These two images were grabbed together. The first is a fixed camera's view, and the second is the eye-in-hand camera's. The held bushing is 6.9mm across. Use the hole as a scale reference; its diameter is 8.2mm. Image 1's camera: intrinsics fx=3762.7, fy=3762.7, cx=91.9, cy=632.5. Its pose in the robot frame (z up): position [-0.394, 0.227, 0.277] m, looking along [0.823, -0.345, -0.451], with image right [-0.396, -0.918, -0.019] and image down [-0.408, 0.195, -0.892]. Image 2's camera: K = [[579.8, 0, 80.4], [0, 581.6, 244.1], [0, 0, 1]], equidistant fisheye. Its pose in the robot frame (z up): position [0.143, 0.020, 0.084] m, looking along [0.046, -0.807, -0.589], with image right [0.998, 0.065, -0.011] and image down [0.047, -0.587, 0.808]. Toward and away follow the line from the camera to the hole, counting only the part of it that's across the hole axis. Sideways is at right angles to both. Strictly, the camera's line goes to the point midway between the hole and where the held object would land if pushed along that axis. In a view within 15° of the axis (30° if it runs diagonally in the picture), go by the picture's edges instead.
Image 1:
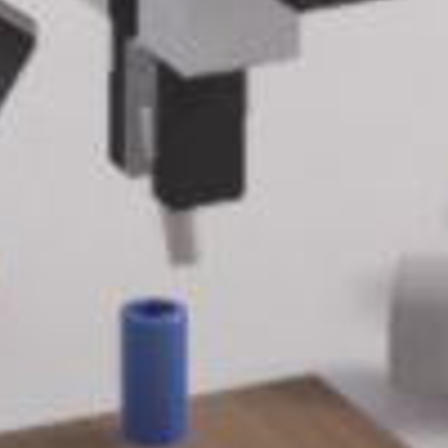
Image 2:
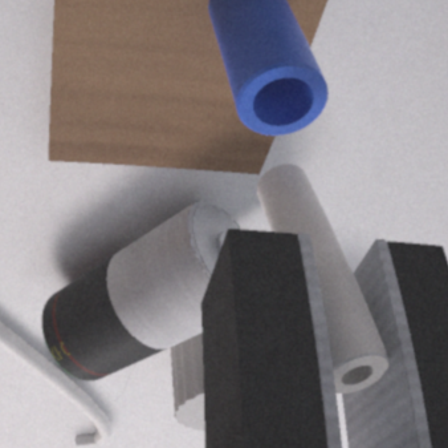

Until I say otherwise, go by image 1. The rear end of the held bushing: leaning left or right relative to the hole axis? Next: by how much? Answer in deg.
left, 9.5°
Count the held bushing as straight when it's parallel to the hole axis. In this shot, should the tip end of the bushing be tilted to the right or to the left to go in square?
It should be tilted to the left.
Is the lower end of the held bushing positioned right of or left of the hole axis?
right
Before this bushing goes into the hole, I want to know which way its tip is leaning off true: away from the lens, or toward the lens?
Away from the lens
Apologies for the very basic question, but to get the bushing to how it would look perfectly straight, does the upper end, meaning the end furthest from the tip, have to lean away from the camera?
Yes
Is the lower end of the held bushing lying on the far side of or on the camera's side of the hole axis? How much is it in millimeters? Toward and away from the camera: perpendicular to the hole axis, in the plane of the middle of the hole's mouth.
far side, 3.0 mm
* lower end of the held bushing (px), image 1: (187, 259)
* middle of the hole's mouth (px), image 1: (153, 308)
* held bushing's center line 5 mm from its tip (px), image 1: (182, 233)
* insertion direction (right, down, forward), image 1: [0.02, 0.89, 0.45]
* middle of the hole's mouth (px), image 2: (283, 102)
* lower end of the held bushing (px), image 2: (282, 185)
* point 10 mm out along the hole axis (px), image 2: (302, 158)
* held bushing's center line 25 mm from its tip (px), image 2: (347, 346)
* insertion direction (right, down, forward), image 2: [0.01, -0.81, 0.59]
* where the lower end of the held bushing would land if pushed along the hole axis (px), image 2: (269, 140)
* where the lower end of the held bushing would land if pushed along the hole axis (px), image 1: (188, 302)
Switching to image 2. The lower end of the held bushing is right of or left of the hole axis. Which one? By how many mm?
left, 3.4 mm
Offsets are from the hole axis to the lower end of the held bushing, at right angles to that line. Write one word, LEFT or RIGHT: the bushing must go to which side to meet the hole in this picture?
RIGHT
